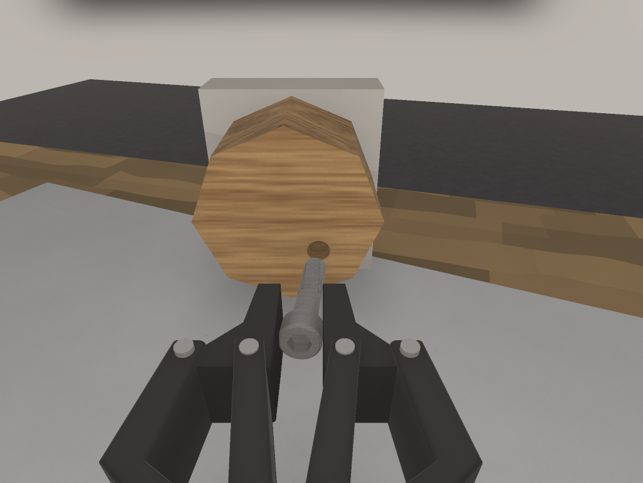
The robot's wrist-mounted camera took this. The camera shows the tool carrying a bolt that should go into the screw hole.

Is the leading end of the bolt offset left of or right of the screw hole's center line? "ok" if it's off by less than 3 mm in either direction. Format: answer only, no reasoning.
ok

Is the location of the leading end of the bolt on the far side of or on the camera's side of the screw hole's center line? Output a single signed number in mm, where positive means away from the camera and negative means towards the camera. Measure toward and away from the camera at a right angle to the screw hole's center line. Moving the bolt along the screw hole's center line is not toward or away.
3.2

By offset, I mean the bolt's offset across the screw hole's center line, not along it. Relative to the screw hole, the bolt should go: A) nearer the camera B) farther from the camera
A

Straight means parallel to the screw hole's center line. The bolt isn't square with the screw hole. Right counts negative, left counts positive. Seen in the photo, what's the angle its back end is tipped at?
5°

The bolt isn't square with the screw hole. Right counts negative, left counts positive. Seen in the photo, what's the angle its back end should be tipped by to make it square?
-5°

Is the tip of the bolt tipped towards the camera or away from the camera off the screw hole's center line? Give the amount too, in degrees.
away, 6°

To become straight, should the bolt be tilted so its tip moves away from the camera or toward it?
It should be tilted so its tip moves toward the camera.
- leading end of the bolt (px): (315, 266)
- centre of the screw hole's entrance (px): (318, 250)
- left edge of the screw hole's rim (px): (306, 250)
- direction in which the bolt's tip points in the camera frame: [0.09, -0.42, 0.90]
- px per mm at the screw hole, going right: 2.6
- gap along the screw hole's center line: 5.8 mm
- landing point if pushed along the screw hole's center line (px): (315, 257)
